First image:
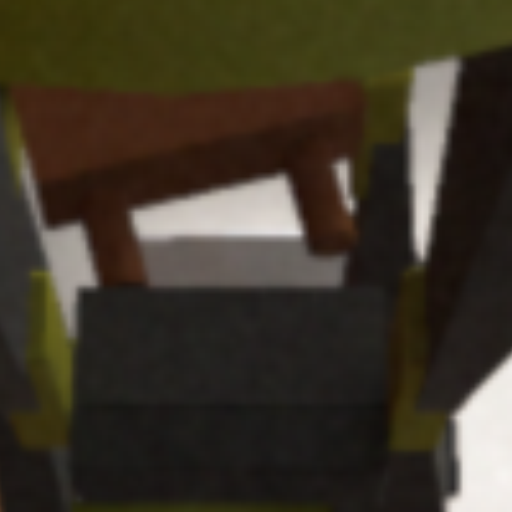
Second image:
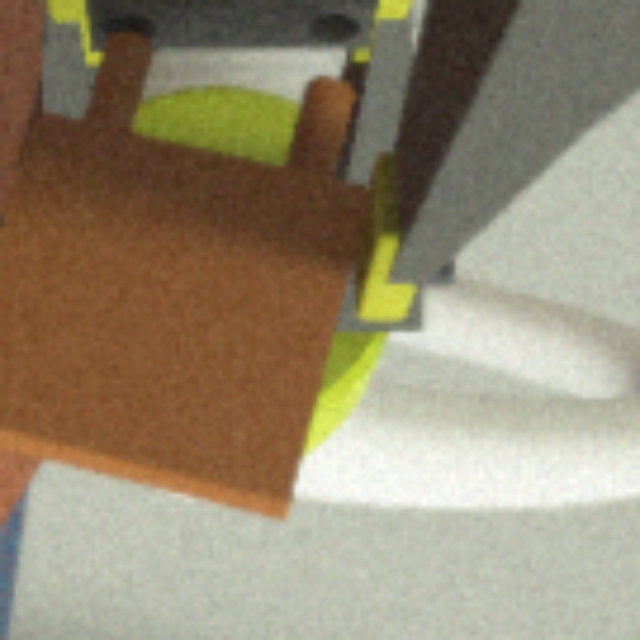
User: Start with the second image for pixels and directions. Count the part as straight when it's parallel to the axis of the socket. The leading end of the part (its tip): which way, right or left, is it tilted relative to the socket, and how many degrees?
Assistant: Right, 14.6°
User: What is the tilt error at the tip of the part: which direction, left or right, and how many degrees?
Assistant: Right, 14.6°
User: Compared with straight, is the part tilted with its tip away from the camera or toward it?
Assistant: It's tilted with its tip toward the camera.
